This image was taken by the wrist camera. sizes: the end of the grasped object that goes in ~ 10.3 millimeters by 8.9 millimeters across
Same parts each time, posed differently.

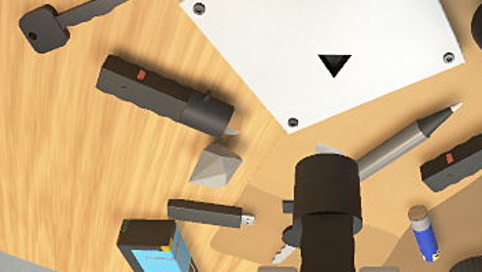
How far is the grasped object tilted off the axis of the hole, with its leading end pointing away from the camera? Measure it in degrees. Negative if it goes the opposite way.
0
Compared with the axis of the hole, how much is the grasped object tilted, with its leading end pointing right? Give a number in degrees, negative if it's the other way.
-1
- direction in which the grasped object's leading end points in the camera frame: [0.00, -0.73, 0.68]

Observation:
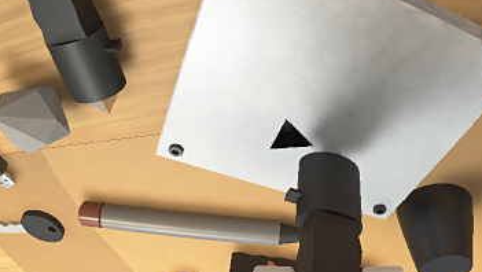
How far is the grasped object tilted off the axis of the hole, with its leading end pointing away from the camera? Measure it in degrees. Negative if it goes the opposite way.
0
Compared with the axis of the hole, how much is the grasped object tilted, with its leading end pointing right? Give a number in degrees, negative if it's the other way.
+1
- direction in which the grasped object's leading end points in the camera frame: [0.02, -0.73, 0.68]

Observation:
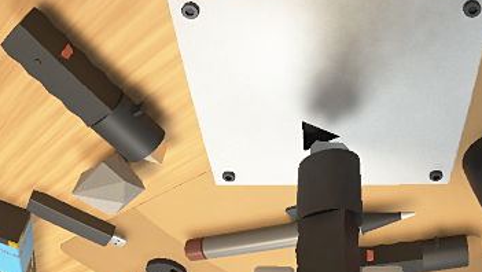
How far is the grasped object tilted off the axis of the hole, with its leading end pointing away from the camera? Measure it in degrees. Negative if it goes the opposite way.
-1
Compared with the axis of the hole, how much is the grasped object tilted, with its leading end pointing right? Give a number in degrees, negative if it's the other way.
0
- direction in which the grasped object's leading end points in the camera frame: [0.01, -0.76, 0.65]

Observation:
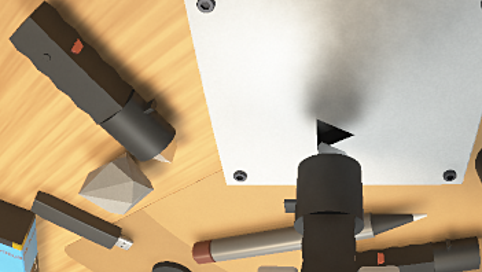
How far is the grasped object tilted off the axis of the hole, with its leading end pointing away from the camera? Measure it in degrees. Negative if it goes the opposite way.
0
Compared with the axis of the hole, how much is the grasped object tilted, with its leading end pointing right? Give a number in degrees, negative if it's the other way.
0
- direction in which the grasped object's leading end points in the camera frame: [0.02, -0.73, 0.68]

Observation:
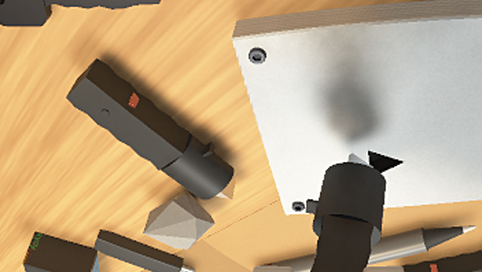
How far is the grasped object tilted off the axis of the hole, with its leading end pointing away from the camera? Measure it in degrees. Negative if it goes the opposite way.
+6
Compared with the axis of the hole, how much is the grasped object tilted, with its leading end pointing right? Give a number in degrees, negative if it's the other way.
+8
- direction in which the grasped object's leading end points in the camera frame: [0.17, -0.66, 0.73]
